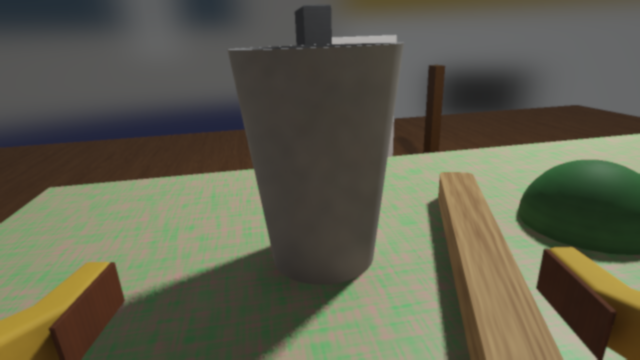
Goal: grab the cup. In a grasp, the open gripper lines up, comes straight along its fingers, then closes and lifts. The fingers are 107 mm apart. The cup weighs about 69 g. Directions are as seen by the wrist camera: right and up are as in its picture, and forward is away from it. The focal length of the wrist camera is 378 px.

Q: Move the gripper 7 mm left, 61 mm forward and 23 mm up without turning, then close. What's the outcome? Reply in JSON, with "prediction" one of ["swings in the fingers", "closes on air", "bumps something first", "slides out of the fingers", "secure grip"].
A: {"prediction": "slides out of the fingers"}

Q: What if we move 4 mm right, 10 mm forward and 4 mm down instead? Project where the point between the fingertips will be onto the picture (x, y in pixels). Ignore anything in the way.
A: (341, 279)

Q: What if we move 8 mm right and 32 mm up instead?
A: (359, 147)

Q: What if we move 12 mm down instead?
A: (328, 323)

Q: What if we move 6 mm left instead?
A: (303, 274)
